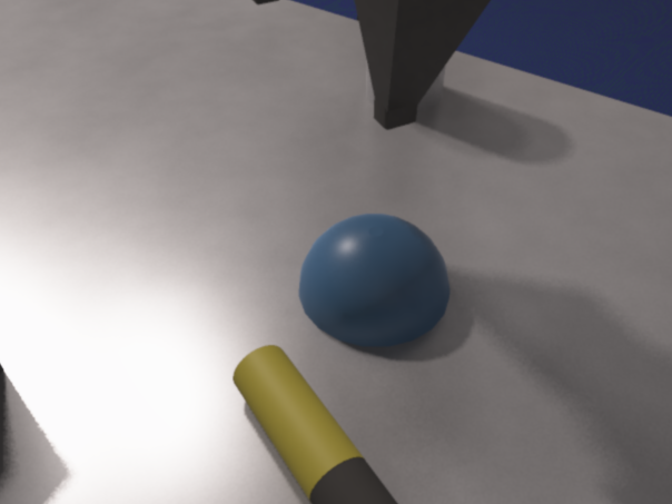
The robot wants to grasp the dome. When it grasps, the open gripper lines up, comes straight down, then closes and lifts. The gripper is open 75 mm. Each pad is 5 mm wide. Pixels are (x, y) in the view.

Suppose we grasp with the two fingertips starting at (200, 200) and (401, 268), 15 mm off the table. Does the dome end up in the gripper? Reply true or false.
false
